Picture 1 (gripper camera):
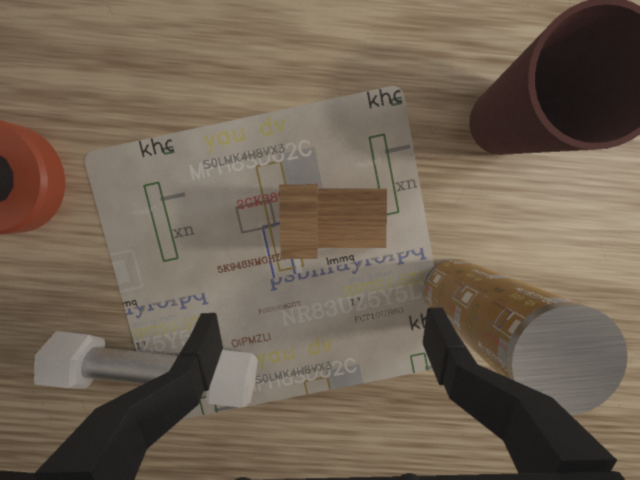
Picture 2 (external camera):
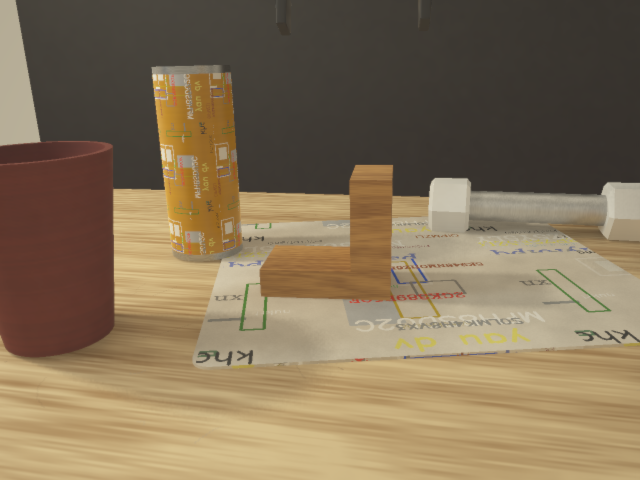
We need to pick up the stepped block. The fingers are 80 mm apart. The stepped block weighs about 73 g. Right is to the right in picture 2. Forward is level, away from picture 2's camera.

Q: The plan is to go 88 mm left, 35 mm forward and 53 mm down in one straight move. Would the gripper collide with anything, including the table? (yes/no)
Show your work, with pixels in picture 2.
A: Path of the gripper's tip: (352, 27) to (224, 114)
Height above the table: 154 mm to 101 mm
After 49 mm, a finger hits the can at (225, 65).
Answer: yes
